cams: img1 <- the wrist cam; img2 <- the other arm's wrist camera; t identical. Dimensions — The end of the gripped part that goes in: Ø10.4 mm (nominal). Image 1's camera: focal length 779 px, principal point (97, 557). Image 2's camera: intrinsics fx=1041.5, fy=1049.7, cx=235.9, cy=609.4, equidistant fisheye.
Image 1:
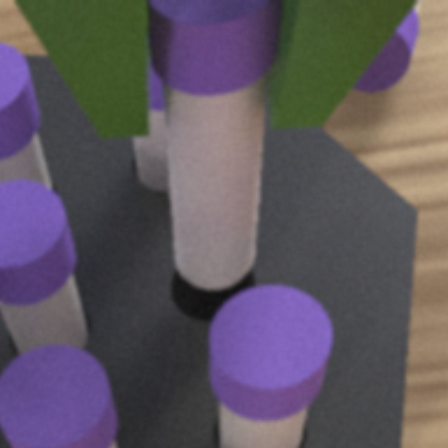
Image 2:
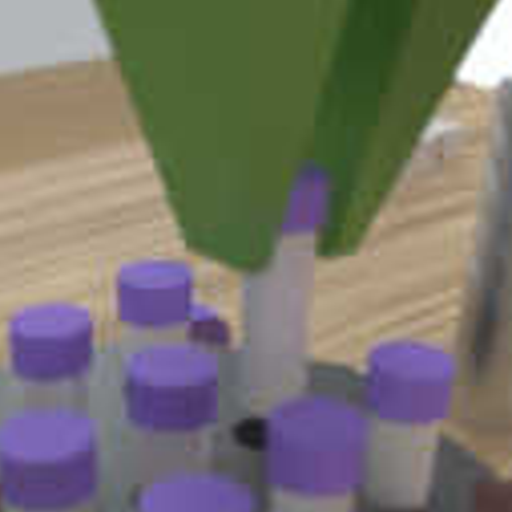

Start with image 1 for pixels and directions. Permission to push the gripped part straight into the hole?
Yes. It's lined up and straight, so slide it straight in.
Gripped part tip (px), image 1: (214, 259)
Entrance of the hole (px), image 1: (212, 285)
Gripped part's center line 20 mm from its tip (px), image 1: (214, 137)
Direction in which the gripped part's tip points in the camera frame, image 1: [0.14, 0.31, 0.94]
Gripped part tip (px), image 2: (270, 404)
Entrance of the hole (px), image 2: (267, 433)
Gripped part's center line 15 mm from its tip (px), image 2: (276, 317)
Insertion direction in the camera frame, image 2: [-0.03, 0.76, 0.64]
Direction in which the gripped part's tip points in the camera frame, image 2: [-0.04, 0.76, 0.64]
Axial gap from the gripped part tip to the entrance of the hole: 5 mm
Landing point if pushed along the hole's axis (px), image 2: (269, 432)
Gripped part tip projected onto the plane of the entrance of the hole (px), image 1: (215, 284)
